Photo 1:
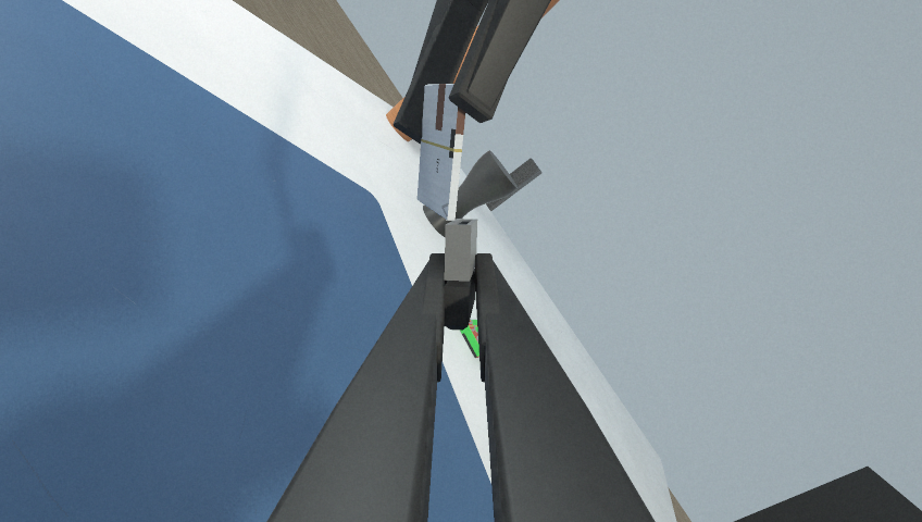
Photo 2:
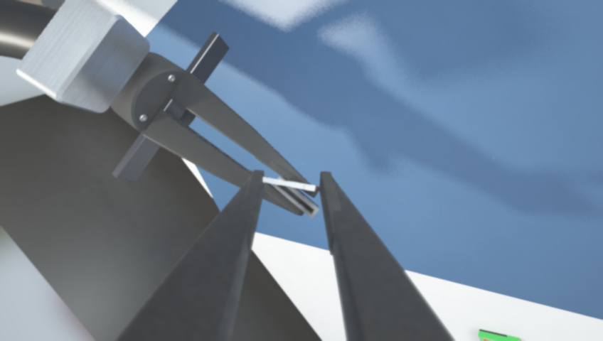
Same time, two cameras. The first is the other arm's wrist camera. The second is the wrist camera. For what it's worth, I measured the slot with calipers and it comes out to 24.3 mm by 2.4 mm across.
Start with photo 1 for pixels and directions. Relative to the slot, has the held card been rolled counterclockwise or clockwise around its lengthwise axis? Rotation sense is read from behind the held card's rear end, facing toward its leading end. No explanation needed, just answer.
Counterclockwise
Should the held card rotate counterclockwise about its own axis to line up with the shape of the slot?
No
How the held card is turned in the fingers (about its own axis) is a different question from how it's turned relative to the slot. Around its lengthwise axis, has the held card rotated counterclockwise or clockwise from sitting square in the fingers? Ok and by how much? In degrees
Clockwise, 9 degrees
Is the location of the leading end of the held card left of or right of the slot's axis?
Left
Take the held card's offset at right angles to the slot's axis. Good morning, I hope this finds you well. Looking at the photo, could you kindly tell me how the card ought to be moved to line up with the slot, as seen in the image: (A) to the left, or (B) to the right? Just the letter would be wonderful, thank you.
B
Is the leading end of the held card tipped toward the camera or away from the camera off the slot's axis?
Away
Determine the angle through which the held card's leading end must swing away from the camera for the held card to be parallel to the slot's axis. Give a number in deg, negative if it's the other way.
-11
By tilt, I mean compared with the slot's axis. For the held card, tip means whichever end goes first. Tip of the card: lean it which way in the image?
Right
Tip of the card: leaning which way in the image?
Left
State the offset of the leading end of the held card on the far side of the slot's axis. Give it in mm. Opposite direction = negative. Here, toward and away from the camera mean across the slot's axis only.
0.8
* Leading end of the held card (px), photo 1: (434, 209)
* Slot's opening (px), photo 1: (463, 221)
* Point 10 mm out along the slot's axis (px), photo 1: (464, 184)
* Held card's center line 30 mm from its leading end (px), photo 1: (444, 93)
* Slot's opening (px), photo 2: (295, 197)
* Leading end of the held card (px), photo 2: (304, 185)
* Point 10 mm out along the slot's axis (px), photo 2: (294, 198)
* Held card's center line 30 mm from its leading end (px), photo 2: (288, 183)
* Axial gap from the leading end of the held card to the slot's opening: 3.0 mm
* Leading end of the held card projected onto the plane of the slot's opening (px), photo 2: (304, 185)
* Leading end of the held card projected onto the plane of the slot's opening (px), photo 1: (434, 220)
